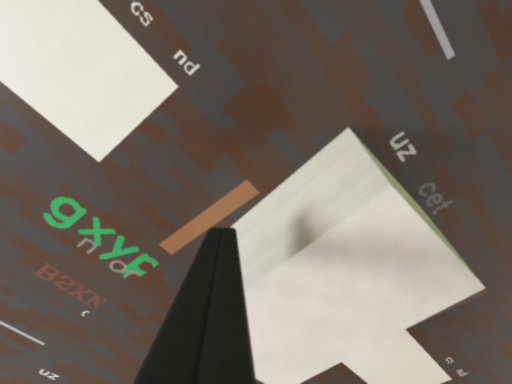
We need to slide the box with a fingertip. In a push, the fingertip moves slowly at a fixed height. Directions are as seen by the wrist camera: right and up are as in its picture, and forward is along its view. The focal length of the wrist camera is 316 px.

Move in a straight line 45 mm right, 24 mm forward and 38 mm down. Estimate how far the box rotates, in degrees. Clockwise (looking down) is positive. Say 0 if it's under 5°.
0
